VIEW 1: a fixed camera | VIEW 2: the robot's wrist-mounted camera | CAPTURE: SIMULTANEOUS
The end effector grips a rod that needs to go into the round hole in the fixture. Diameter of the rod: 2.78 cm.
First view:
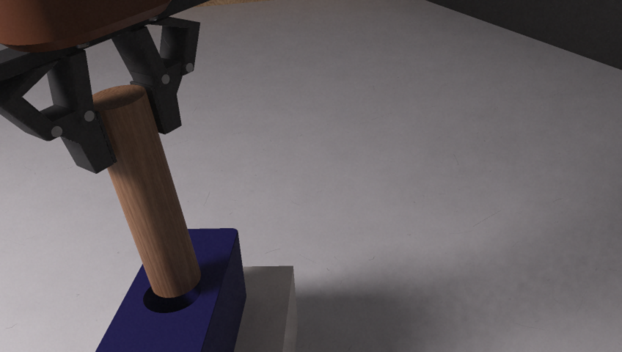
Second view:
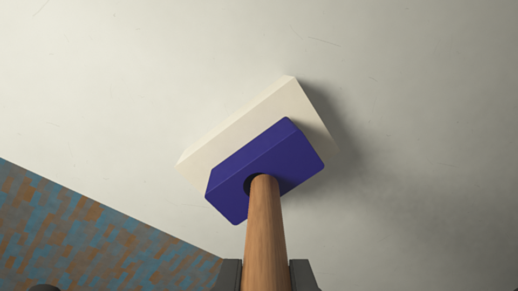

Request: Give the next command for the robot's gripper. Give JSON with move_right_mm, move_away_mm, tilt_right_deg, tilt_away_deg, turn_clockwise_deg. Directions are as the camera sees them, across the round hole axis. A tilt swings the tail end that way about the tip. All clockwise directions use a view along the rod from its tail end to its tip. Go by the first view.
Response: {"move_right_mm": -3.7, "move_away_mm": -5.2, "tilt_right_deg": 5, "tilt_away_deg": 4, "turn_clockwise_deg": 0}
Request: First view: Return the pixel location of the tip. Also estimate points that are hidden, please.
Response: x=176, y=279
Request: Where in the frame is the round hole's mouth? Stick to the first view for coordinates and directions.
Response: x=172, y=293
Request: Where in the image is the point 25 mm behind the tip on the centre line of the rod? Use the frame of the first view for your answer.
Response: x=165, y=245
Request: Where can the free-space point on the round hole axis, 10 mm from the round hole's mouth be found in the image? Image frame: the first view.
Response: x=169, y=279
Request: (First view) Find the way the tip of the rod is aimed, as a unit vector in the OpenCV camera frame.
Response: [0.11, 0.84, 0.53]
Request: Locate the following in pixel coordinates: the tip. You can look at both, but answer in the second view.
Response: x=264, y=186
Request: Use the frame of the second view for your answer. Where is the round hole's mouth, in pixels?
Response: x=258, y=186
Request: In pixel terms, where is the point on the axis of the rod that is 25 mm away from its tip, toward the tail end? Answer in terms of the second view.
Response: x=264, y=201
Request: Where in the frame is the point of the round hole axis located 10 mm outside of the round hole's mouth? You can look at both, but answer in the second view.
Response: x=259, y=191
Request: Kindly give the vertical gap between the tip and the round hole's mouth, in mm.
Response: 4.8 mm
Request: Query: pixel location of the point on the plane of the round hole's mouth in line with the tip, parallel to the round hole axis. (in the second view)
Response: x=264, y=183
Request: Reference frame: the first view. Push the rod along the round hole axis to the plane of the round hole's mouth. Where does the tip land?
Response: x=177, y=286
